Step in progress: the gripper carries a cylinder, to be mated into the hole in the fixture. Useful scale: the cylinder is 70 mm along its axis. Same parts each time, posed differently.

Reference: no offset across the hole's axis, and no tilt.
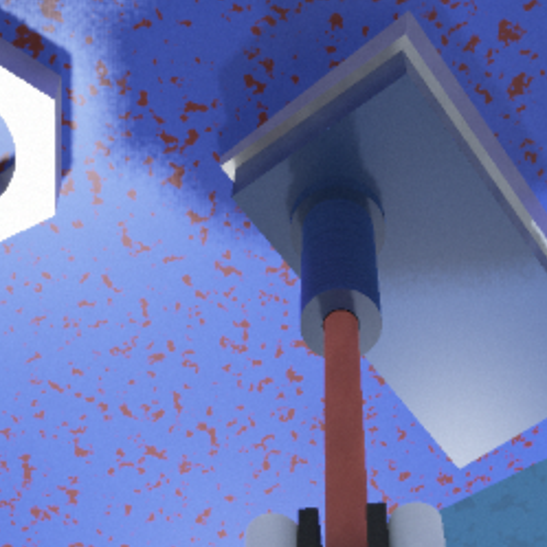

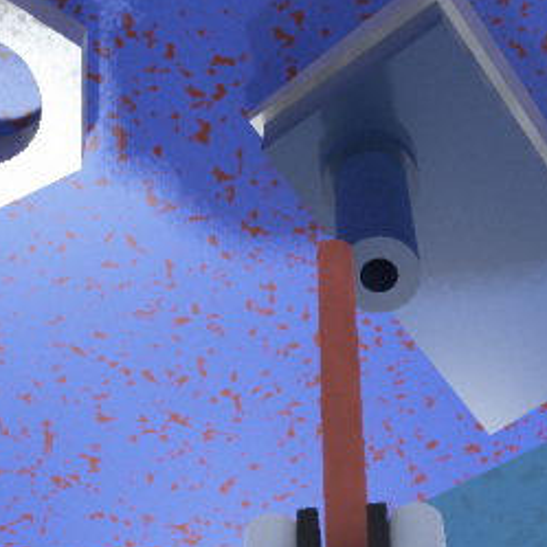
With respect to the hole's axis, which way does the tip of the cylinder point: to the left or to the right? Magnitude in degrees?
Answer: 0°
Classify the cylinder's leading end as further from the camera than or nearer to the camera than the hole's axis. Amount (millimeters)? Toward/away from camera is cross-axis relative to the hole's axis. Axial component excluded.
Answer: Nearer, 4 mm
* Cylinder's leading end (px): (334, 253)
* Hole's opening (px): (379, 275)

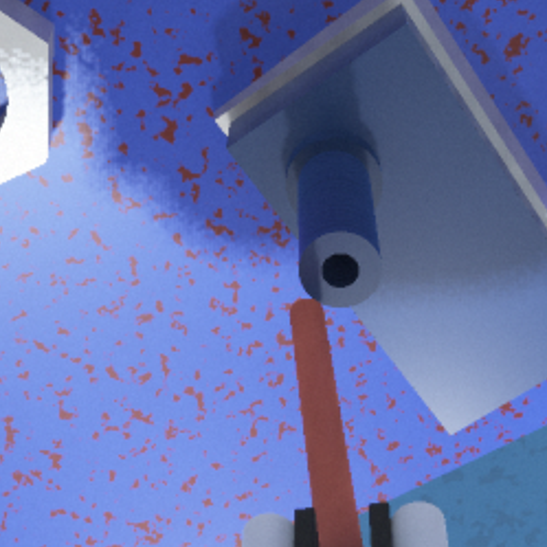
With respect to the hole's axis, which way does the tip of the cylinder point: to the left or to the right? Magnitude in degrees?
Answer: Left, 4°
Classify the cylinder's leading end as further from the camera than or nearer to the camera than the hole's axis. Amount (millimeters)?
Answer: Further, 5 mm
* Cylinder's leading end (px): (306, 313)
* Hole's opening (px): (340, 270)
